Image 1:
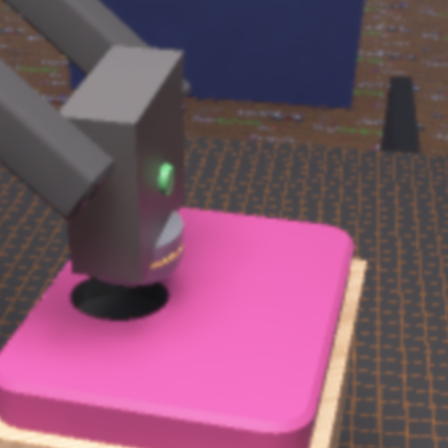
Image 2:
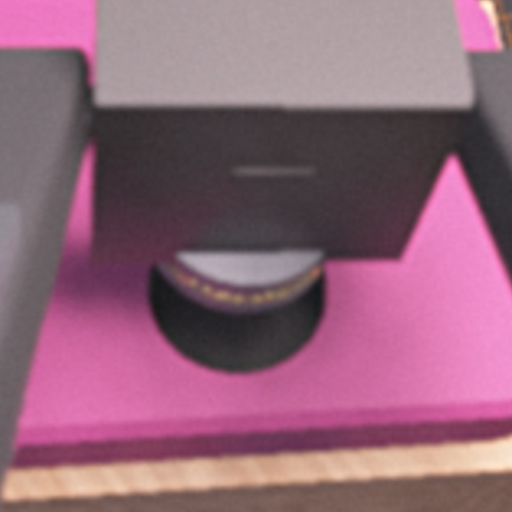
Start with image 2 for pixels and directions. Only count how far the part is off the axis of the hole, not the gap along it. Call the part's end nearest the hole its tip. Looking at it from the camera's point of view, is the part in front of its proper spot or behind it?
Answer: behind

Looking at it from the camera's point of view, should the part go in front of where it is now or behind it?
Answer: front

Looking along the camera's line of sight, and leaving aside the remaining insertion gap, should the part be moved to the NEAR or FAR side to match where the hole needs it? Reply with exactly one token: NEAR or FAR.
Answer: NEAR

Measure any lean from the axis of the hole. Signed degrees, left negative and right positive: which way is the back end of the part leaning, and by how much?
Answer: +5°

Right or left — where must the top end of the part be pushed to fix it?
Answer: It must be pushed to the left.

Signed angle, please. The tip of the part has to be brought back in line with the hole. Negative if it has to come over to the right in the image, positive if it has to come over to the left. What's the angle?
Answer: -5°
